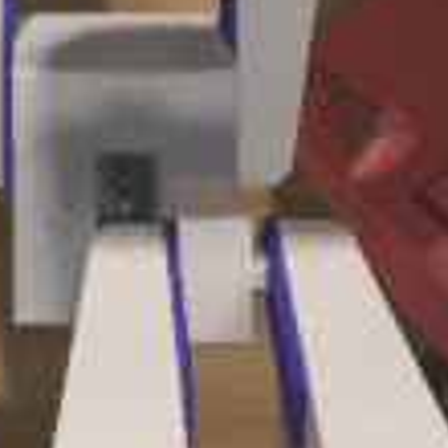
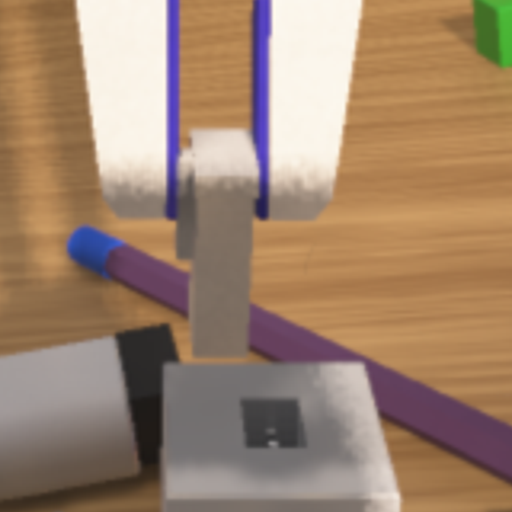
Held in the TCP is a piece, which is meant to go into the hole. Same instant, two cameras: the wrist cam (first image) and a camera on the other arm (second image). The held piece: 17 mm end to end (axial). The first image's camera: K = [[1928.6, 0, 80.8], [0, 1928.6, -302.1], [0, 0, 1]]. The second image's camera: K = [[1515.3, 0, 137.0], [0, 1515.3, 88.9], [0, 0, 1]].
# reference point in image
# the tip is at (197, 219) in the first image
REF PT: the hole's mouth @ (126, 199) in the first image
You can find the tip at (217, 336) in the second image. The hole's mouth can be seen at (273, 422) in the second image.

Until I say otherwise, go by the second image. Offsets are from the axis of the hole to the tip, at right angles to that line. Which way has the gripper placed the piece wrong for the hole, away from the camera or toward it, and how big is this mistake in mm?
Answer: Toward the camera, 1.4 mm.

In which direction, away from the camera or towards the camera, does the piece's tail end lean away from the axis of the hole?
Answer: towards

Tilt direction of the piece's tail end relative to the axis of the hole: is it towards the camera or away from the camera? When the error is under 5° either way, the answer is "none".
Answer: none
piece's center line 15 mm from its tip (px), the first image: (213, 271)
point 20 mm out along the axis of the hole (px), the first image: (141, 280)
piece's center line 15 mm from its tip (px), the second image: (223, 177)
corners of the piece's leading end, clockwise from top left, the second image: (188, 314), (240, 314), (247, 360), (192, 360)
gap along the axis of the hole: 9.0 mm
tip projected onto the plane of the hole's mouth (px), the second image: (215, 429)
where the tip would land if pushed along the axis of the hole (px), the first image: (187, 186)
